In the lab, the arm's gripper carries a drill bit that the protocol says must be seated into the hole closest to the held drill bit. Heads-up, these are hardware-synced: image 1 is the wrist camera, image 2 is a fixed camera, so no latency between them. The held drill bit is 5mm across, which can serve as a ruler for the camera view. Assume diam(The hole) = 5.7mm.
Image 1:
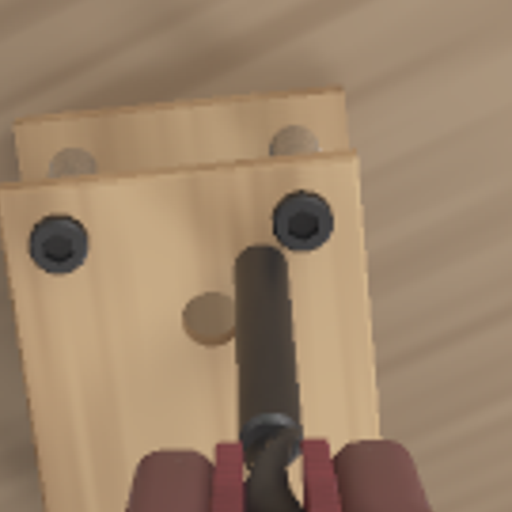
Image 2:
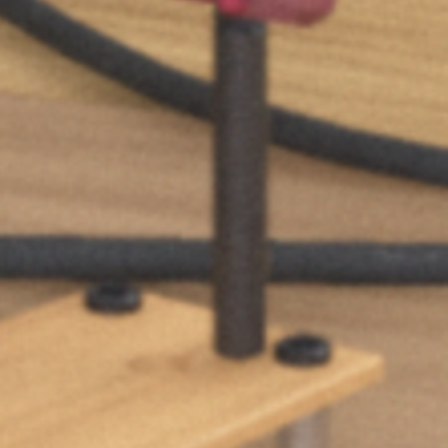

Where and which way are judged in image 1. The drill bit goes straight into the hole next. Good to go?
No. Move the drill bit 4.7 mm left and 5.7 mm away from the camera. Then push it straight in.
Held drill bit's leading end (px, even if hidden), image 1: (260, 266)
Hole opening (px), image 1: (211, 319)
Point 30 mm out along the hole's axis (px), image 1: (211, 482)
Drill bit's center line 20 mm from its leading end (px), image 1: (266, 364)
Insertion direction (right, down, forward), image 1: [0.05, -0.36, 0.93]
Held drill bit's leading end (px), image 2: (239, 353)
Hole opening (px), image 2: (159, 364)
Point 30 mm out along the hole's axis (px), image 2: (156, 66)
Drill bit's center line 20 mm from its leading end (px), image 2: (240, 159)
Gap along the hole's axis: 0.8 mm
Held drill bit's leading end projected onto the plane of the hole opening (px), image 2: (239, 360)
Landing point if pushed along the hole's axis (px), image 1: (260, 263)
